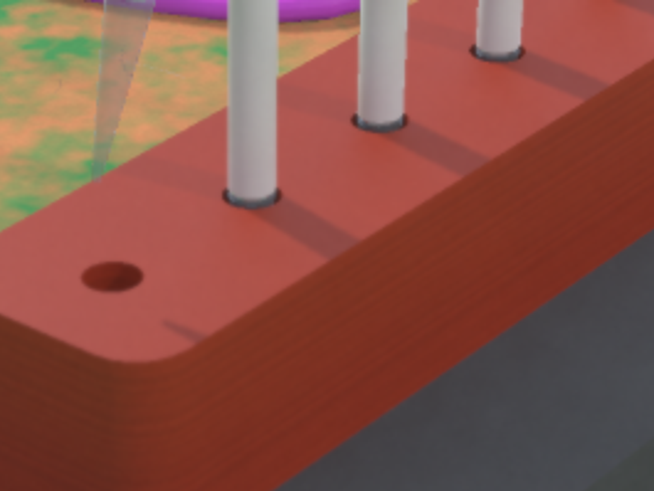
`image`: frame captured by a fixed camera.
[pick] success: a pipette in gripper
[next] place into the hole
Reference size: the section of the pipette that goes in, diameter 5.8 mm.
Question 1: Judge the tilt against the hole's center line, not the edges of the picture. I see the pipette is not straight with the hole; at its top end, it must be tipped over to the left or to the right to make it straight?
It must be tipped to the left.

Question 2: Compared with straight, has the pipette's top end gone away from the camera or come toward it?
Away

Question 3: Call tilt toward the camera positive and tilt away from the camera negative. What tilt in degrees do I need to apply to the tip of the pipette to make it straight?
-6.8°

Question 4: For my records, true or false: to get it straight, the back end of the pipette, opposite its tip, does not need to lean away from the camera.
True

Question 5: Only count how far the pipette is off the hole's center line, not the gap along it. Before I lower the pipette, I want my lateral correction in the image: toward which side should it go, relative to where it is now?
The right.
